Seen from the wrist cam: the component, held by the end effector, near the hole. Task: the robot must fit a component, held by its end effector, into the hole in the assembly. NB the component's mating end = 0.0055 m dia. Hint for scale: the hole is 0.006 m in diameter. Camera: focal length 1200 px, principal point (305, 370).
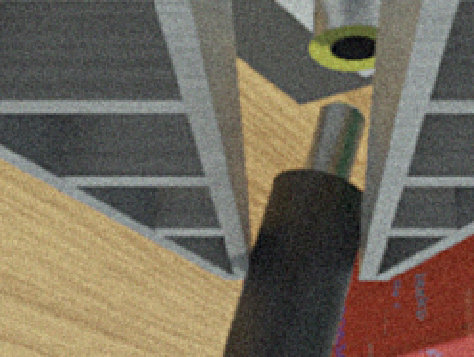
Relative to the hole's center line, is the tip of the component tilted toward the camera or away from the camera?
Away
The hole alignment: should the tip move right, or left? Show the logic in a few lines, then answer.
Tip at (344, 110), hole at (355, 48)
Gap along the axis ≈ 7.8 mm
Pushed straight in, it lands at (343, 48)
Its miss has a component of 11.4 px left
Scale that way ≈ 8.67 px/mm
Offset = 11.4 / 8.67 = 1.3 mm
Answer: Right
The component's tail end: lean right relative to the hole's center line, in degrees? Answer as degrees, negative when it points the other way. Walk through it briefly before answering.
Tip at (344, 110)
20 mm back along its center line: (301, 267)
If it were straight, that would be at (345, 277)
The difference has a component of 44.3 px left
At about 9.15 px/mm, that's 44.3 / 9.15 = 4.8 mm
Its tail end leans asin(4.8 / 20) = 14° that way, so its tip points right
Answer: -14
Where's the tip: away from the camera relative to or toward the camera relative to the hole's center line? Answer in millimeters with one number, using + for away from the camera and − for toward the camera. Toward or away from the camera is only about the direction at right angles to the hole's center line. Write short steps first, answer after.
Tip at (344, 110), hole at (355, 48)
Gap along the axis ≈ 7.8 mm
Pushed straight in, it lands at (343, 48)
Its miss has a component of 0.1 px away from the camera
Scale that way ≈ 4.38 px/mm
Offset = 0.1 / 4.38 = 0.0 mm
Answer: 0.0
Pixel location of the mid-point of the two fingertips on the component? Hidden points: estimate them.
(305, 263)
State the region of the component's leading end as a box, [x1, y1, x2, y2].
[328, 101, 360, 120]
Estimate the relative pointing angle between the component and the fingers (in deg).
86°
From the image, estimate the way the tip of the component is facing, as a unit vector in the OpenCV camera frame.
[0.25, -0.92, 0.31]
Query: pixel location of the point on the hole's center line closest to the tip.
(355, 110)
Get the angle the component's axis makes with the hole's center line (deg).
15°
